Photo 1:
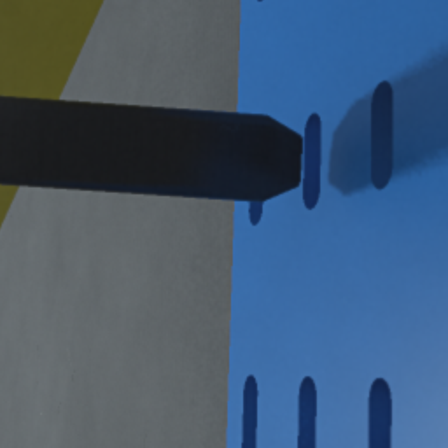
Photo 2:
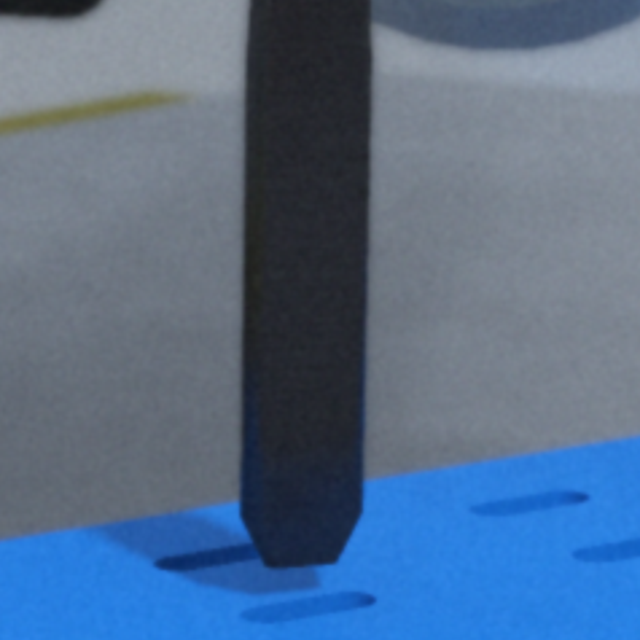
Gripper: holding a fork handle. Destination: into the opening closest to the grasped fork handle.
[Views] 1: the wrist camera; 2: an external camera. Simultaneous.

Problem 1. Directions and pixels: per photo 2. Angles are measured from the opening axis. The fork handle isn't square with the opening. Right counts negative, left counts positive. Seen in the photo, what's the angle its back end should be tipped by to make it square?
2°
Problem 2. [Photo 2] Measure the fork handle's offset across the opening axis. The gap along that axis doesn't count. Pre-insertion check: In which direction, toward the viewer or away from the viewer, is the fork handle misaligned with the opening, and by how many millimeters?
Away from the viewer, 3 mm
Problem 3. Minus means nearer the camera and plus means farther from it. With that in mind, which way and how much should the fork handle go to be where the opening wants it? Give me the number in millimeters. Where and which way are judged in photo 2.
-3 mm
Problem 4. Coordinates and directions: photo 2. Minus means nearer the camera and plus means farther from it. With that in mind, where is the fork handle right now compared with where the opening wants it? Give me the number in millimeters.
+3 mm
